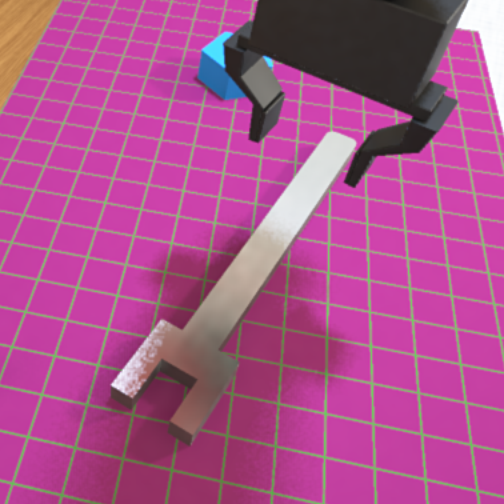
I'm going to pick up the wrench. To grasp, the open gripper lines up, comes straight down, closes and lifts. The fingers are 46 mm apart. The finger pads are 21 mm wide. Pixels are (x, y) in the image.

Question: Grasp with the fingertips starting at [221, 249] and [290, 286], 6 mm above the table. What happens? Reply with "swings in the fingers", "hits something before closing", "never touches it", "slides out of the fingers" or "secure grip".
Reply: secure grip
